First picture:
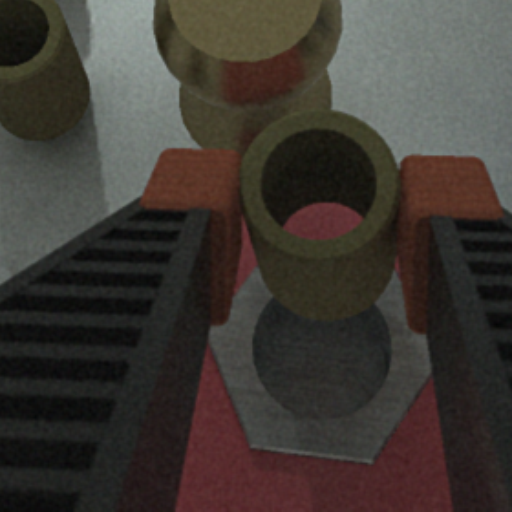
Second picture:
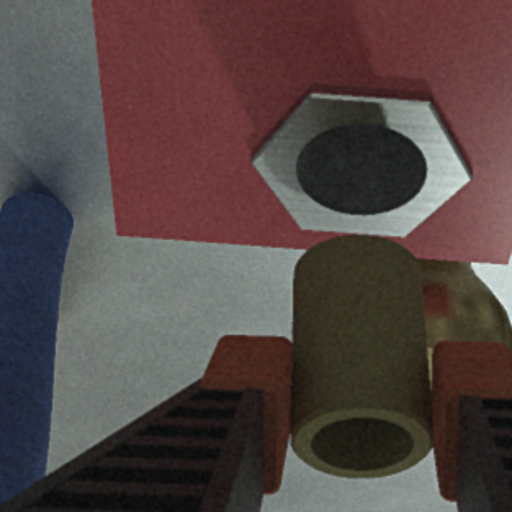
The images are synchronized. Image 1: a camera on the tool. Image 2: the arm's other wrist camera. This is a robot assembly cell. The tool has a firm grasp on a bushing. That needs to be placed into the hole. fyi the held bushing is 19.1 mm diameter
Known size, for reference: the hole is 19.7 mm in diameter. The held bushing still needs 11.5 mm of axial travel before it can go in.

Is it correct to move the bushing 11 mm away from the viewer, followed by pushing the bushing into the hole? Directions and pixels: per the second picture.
Not yet. That move goes the wrong way. Swing the bushing's back end 2° to the left, pivoting on its leading end. Move the bushing 11 mm toward the viewer. Then slide it straight in.
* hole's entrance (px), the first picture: (321, 346)
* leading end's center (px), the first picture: (326, 250)
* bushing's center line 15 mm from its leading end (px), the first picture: (322, 217)
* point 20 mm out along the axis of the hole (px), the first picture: (322, 313)
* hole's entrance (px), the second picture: (361, 171)
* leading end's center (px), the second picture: (357, 276)
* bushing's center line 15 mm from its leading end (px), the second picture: (359, 360)
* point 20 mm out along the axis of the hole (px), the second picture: (358, 276)
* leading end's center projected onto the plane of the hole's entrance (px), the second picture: (358, 218)
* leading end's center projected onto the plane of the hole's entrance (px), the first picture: (325, 272)
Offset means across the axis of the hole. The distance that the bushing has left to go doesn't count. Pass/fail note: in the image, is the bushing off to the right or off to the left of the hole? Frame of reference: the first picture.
Off to the right
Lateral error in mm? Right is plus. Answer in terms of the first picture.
1 mm
